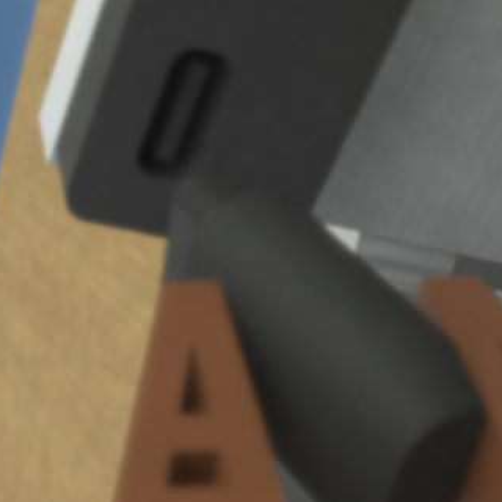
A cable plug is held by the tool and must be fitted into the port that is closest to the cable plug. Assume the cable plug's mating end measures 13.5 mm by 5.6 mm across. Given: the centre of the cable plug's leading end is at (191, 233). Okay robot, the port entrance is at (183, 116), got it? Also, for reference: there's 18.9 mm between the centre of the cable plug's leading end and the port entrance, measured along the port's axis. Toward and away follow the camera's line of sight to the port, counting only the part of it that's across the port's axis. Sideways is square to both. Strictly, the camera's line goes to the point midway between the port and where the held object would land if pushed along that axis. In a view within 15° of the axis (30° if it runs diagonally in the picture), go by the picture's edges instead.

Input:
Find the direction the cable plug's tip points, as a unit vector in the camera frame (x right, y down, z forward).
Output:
[-0.42, -0.63, 0.66]
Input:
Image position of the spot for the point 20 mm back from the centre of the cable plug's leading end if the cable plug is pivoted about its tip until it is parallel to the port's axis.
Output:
(232, 362)
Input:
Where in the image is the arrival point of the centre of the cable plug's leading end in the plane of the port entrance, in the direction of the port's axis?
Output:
(160, 136)
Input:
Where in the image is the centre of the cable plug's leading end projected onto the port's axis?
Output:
(216, 211)
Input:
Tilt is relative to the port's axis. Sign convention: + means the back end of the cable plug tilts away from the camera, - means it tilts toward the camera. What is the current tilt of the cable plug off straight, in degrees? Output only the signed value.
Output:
+13
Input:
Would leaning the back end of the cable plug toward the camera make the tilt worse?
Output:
No
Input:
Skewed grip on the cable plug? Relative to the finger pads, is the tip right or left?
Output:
left
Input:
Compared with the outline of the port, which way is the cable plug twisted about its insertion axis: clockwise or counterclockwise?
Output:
It's twisted counterclockwise.
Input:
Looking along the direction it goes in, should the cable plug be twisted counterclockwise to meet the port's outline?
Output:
No.
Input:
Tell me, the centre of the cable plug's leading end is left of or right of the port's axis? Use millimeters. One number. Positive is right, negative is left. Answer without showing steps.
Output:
-2.8
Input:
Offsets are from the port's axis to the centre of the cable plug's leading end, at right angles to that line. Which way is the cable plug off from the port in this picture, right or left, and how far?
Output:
Left, 2.8 mm
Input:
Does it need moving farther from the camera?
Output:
No.
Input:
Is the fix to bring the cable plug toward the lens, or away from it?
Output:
Toward the lens, 1.3 mm.
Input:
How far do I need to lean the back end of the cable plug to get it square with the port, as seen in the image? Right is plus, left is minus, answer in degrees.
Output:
-20°
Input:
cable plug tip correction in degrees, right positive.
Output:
20
